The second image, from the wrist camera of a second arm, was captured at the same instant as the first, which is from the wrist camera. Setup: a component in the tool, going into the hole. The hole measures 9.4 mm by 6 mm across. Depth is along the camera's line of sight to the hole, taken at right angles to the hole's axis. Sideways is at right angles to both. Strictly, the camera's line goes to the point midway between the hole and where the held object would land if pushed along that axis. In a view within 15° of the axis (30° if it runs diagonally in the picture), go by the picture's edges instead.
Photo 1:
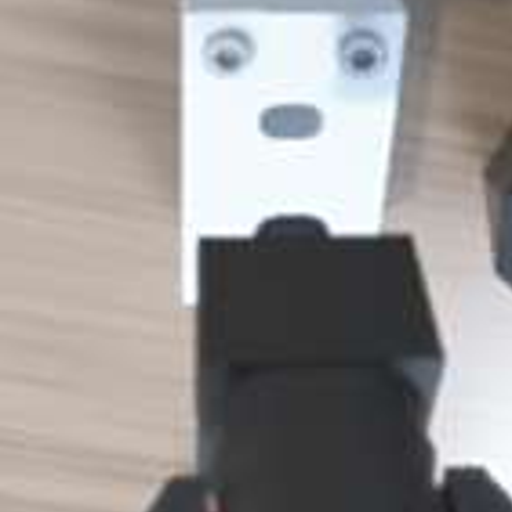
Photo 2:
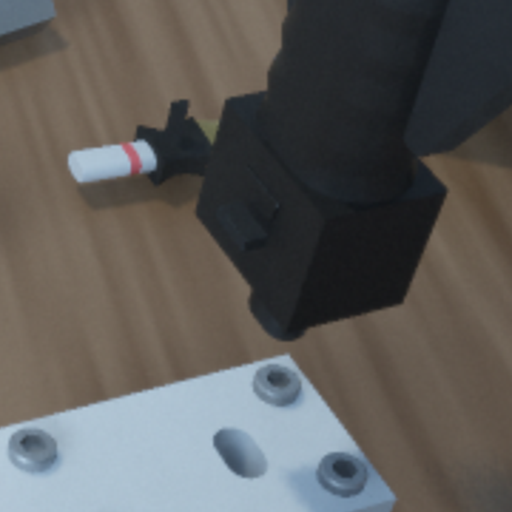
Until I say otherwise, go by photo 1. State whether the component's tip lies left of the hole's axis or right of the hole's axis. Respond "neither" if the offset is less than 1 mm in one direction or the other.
Left
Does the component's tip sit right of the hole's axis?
No
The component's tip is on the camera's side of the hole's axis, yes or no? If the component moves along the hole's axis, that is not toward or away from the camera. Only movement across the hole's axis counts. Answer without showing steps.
Yes
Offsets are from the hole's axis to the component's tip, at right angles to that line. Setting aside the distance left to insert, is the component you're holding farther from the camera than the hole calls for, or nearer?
Nearer
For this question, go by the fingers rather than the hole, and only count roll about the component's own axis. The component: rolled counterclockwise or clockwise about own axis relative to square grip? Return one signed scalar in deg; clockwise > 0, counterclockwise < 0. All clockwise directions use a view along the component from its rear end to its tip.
0
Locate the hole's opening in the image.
(291, 122)
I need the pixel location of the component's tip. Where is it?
(291, 231)
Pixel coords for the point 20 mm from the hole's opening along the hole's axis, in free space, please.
(307, 213)
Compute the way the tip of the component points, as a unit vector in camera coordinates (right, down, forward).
[0.00, -0.56, 0.83]
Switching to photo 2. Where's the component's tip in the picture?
(276, 317)
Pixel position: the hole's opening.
(240, 452)
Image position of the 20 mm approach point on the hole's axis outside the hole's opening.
(275, 351)
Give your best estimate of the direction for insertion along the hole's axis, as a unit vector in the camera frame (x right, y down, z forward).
[-0.09, 0.70, 0.71]
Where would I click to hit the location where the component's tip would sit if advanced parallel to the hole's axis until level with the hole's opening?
(235, 439)
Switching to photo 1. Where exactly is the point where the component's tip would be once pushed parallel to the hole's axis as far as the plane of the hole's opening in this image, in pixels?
(274, 119)
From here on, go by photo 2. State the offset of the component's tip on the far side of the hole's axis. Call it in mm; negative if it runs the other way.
+2.0
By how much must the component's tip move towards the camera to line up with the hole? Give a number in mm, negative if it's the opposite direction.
+2.0
